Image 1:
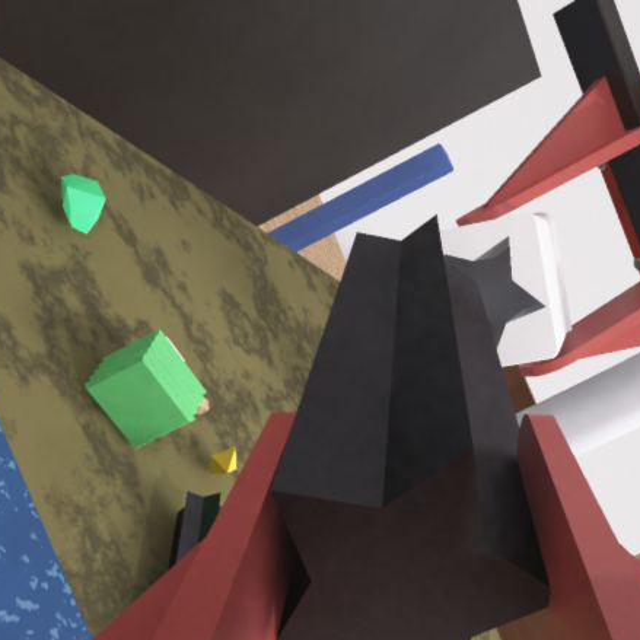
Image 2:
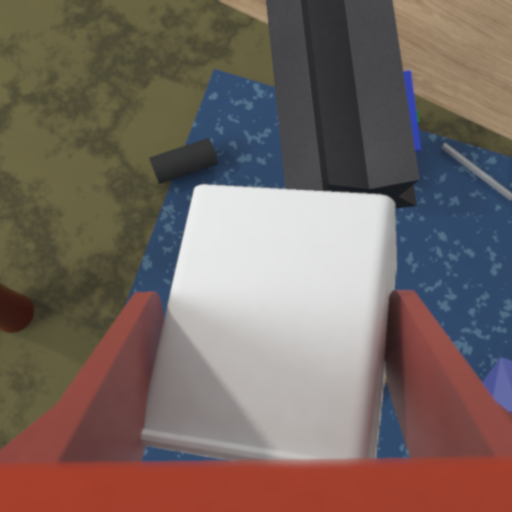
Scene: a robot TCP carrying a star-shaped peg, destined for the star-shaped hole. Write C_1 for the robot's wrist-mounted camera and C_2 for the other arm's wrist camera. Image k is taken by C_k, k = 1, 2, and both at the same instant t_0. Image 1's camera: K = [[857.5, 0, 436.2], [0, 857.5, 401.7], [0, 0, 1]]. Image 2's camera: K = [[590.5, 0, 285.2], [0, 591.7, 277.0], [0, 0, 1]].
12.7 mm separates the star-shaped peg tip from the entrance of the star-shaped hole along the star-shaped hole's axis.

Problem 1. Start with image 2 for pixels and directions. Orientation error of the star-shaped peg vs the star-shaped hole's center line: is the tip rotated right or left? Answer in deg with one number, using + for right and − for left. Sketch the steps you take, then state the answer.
Tip at (358, 202)
30 mm back along its center line: (342, 74)
If it were straight, that would be at (374, 85)
The difference has a component of 33.5 px left
At about 4.42 px/mm, that's 33.5 / 4.42 = 7.6 mm
Its back end leans asin(7.6 / 30) = 15° that way, so its tip points right
Final answer: 15

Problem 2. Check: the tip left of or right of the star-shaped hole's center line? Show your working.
Tip at (358, 202), star-shaped hole at (304, 229)
Gap along the axis ≈ 12.7 mm
Pushed straight in, it lands at (351, 257)
Its miss has a component of 50.5 px right
Scale that way ≈ 5.03 px/mm
Offset = 50.5 / 5.03 = 10.0 mm
Final answer: right

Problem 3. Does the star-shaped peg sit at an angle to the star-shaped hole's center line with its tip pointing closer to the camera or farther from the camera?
farther

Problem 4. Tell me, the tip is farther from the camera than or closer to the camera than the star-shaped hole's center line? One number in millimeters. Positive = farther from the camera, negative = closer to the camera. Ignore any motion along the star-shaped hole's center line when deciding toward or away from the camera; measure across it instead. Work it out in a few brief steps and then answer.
Tip at (358, 202), star-shaped hole at (304, 229)
Gap along the axis ≈ 12.7 mm
Pushed straight in, it lands at (351, 257)
Its miss has a component of 21.3 px farther from the camera
Scale that way ≈ 1.87 px/mm
Offset = 21.3 / 1.87 = 11.4 mm
Final answer: 11.4

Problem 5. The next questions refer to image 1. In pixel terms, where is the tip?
(409, 277)

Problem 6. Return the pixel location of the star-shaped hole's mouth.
(479, 297)

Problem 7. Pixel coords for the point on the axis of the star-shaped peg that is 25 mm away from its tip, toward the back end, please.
(409, 306)

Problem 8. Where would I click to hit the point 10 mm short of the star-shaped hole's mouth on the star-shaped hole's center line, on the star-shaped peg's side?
(473, 300)

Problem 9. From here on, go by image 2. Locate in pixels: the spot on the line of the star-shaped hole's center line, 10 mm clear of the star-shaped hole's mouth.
(311, 182)

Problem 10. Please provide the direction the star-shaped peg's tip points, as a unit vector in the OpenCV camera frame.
[0.10, 0.98, -0.19]

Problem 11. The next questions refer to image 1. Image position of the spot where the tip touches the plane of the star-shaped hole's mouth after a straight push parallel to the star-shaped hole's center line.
(421, 274)
